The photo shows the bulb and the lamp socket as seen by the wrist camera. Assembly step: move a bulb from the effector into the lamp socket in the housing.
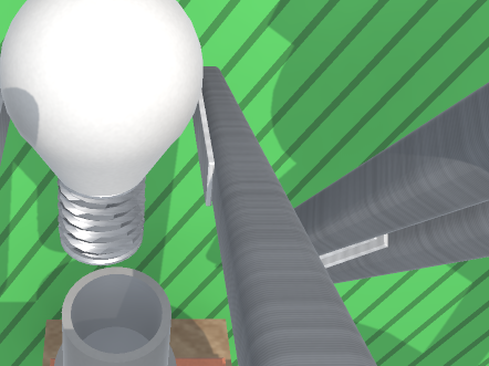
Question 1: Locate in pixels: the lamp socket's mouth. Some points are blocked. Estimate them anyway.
(116, 311)
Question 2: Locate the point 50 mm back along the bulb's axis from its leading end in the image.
(101, 10)
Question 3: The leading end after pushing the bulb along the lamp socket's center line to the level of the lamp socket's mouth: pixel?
(101, 284)
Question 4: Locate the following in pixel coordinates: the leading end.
(101, 236)
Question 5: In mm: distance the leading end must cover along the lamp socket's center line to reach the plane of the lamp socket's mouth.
13.9 mm
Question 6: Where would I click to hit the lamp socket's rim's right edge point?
(162, 311)
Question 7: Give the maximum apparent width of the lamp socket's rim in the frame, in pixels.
91 px
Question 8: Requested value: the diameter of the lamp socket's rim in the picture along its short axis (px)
79 px
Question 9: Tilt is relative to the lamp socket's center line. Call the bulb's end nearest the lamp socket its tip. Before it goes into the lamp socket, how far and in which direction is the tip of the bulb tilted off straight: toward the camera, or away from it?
6° toward the camera
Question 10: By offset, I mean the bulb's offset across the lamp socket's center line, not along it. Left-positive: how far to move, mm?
-3.2 mm
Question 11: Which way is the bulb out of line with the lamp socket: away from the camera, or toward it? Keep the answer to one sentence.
It is out of line away from the camera.
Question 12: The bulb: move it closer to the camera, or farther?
Closer
